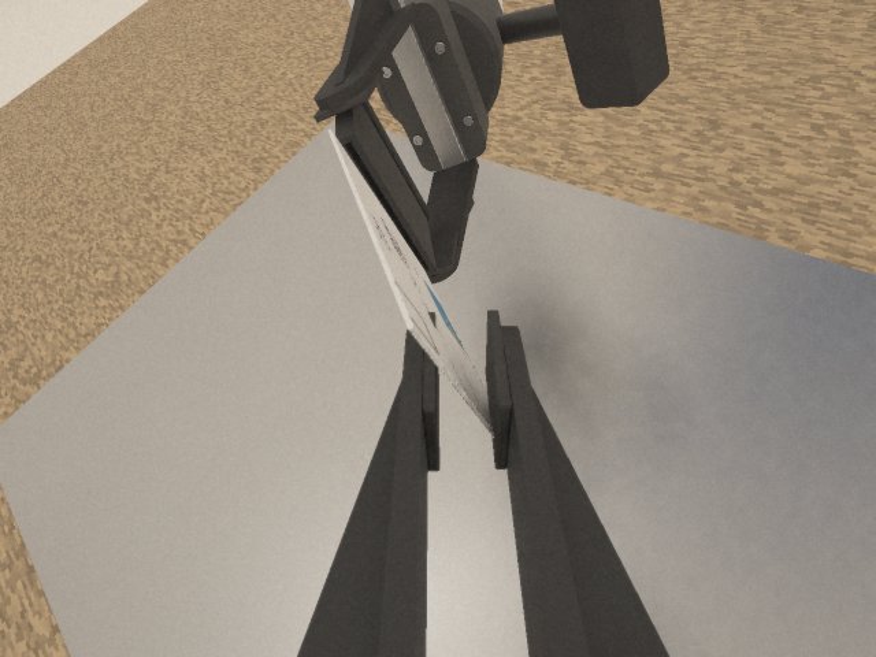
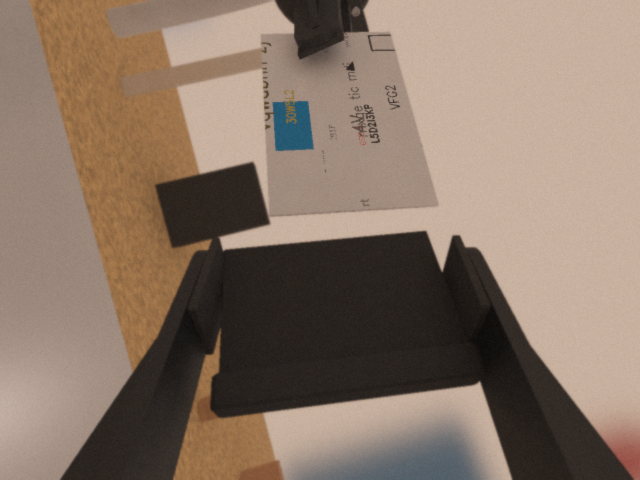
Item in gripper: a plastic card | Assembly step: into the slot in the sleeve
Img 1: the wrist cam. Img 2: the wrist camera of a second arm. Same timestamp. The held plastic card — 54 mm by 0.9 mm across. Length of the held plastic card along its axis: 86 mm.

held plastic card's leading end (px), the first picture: (381, 207)
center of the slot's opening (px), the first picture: (392, 215)
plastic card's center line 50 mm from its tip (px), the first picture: (427, 303)
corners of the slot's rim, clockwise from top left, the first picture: (345, 146), (351, 144), (429, 269), (424, 271)
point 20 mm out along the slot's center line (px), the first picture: (396, 251)
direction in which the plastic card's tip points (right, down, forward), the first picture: [-0.29, -0.62, 0.73]
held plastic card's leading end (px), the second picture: (355, 211)
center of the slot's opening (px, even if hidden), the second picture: (327, 245)
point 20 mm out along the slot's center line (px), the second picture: (319, 196)
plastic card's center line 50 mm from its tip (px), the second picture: (336, 96)
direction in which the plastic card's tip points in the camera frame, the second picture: [0.10, 0.89, -0.43]
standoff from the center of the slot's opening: 11.3 mm
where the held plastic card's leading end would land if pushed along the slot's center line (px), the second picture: (362, 239)
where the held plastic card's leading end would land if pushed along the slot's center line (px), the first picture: (379, 188)
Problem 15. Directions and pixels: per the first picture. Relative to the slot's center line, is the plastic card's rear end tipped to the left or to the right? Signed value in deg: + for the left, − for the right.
-9.7
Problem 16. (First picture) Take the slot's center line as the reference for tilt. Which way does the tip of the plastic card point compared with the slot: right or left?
Left
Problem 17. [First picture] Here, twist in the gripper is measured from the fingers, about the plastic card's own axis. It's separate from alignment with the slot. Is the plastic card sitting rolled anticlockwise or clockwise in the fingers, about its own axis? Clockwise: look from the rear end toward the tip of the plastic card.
anticlockwise
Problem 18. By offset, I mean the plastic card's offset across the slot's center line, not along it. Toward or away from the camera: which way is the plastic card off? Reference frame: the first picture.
Toward the camera
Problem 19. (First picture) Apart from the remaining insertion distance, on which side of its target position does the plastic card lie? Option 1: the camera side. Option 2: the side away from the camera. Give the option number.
1
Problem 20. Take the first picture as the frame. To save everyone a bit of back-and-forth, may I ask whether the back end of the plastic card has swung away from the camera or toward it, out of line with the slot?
Toward
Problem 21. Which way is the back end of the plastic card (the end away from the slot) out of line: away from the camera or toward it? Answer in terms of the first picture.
Toward it
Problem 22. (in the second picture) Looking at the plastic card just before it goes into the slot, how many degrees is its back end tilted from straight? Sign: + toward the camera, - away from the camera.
+10.6°
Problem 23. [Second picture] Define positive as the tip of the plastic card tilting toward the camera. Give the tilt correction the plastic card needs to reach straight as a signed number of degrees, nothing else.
10.6
